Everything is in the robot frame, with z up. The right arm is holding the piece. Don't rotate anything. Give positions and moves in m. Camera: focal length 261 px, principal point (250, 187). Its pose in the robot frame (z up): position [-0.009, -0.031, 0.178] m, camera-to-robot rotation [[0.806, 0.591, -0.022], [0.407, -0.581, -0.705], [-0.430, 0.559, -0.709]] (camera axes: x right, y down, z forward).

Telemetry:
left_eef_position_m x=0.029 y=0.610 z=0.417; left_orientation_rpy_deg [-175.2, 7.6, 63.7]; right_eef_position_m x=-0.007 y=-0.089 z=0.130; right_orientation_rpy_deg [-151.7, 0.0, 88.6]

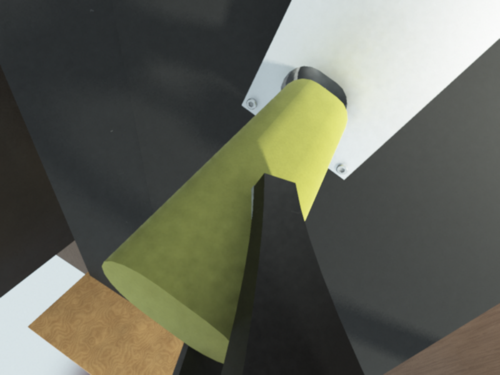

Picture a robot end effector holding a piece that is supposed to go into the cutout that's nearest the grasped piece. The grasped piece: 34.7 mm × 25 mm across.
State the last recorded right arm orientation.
[-151.7, 0.0, 88.6]
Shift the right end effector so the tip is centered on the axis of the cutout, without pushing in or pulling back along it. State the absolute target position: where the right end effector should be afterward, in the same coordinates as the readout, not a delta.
x=-0.011 y=-0.088 z=0.130
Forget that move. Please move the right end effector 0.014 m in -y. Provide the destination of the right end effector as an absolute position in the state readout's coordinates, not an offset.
x=-0.007 y=-0.103 z=0.130
